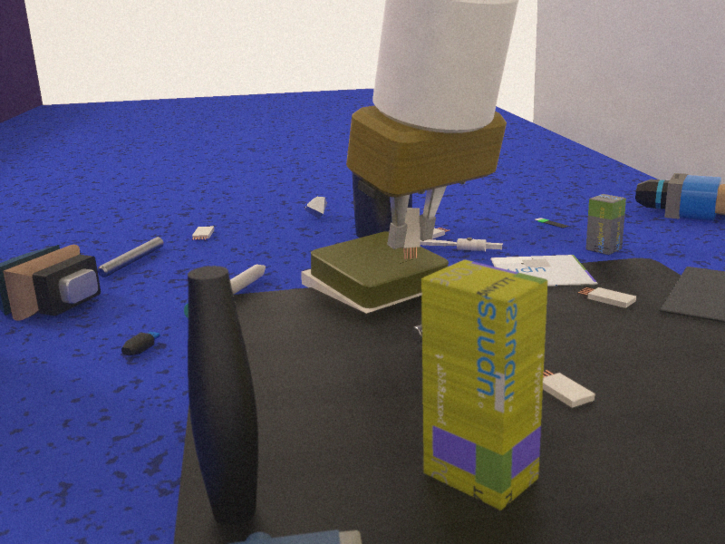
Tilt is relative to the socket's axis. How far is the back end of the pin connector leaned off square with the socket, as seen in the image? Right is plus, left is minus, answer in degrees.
-4°

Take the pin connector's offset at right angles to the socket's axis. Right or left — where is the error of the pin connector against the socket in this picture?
Right

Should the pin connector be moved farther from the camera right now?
Yes

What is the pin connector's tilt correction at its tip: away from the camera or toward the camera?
The tip needs 18° away from the camera.

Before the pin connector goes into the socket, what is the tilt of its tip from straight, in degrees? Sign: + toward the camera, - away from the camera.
+18°

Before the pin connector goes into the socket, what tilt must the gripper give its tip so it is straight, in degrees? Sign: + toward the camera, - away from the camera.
-18°
